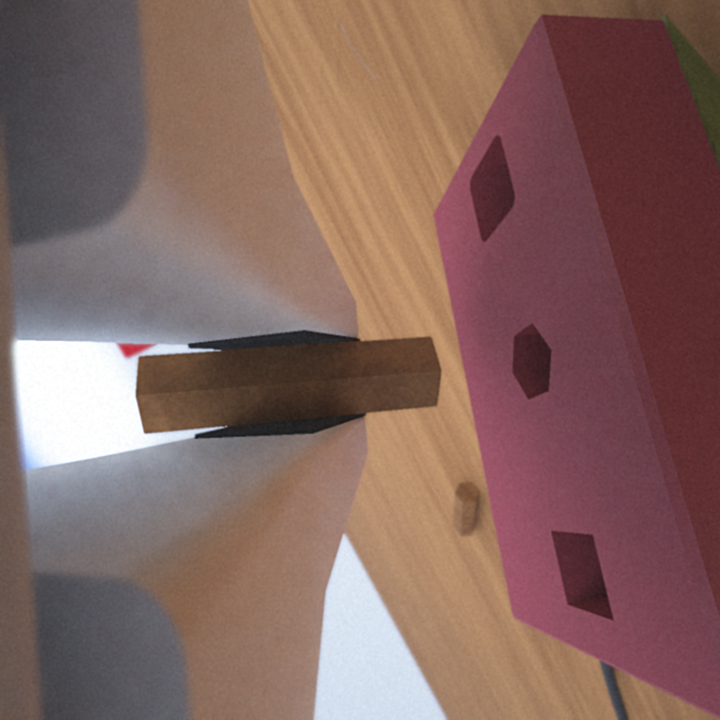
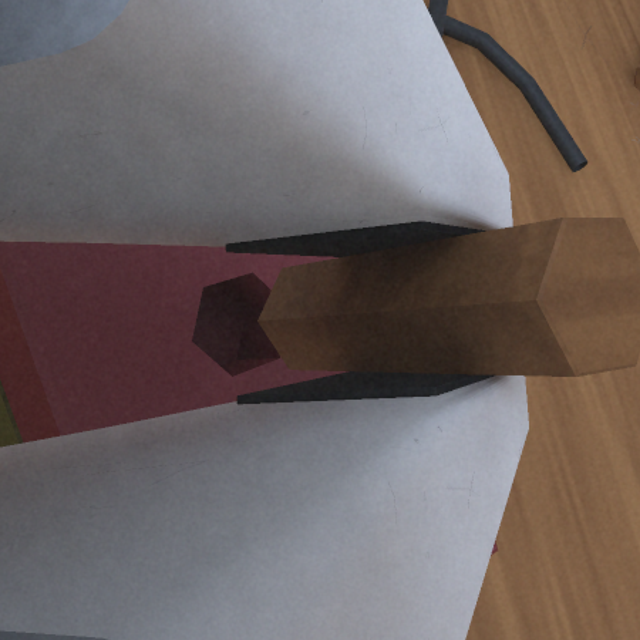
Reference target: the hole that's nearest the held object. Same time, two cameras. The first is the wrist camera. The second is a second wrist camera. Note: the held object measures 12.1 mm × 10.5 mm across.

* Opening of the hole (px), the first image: (530, 362)
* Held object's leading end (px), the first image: (428, 371)
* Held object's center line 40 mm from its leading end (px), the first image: (156, 393)
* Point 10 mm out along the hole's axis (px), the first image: (472, 367)
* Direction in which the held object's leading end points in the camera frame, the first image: [0.98, -0.07, 0.20]
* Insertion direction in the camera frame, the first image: [0.98, -0.09, 0.19]
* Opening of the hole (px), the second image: (242, 323)
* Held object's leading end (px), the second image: (311, 316)
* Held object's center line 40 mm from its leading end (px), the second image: (588, 295)
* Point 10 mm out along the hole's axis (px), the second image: (280, 319)
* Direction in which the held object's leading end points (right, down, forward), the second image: [-0.66, 0.07, 0.75]
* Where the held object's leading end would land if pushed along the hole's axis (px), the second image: (241, 324)
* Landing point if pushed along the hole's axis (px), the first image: (531, 361)
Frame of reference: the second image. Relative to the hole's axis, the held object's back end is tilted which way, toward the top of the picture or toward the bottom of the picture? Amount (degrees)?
Down, 1°
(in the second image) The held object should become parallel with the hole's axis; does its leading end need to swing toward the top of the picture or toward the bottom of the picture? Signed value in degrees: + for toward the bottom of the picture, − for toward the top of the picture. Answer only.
1
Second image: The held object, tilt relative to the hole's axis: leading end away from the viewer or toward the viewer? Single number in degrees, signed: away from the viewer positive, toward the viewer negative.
1
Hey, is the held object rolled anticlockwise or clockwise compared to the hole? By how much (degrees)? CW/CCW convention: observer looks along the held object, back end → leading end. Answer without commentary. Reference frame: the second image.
Clockwise, 14°
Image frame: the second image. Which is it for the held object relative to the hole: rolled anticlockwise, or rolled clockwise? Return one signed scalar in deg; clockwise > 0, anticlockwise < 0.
14
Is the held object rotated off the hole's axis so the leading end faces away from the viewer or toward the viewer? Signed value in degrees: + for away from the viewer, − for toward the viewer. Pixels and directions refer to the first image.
1
